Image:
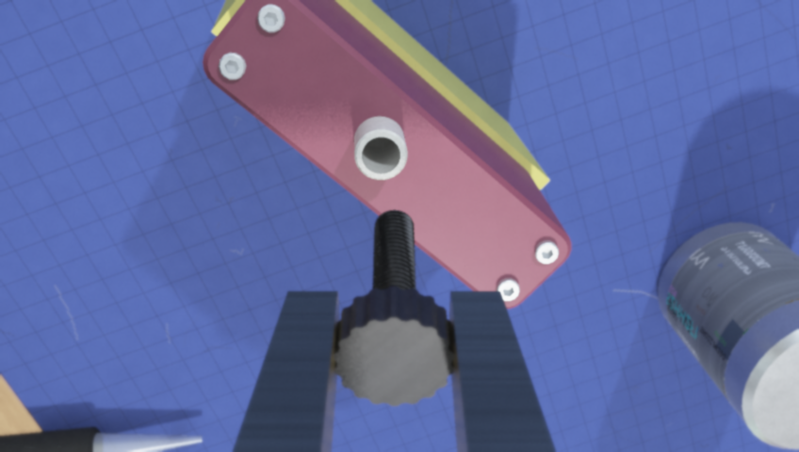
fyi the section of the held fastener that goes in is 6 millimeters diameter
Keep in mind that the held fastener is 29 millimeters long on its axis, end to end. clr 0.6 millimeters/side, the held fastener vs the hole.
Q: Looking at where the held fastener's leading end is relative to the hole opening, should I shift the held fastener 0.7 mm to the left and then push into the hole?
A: No. Tilt the held fastener's rear end 4.3° to the right and 10.7° toward the viewer, pivoting on its leading end. Then make that move, and slide it straight in.
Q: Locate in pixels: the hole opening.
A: (381, 155)
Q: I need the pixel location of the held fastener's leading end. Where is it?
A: (394, 225)
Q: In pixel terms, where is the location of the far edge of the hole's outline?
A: (383, 173)
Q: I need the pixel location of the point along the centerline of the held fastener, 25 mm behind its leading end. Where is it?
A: (394, 340)
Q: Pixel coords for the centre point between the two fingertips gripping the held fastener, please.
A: (394, 310)
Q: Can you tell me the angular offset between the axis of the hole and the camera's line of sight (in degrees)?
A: 18.4°
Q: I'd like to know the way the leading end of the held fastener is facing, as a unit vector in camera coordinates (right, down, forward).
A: [0.00, -0.56, 0.83]
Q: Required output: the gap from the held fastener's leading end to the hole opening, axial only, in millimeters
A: 31.9 mm
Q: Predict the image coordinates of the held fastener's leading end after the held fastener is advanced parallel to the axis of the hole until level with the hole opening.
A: (385, 157)
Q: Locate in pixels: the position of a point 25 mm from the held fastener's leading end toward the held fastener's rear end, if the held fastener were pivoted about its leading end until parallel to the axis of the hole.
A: (405, 308)
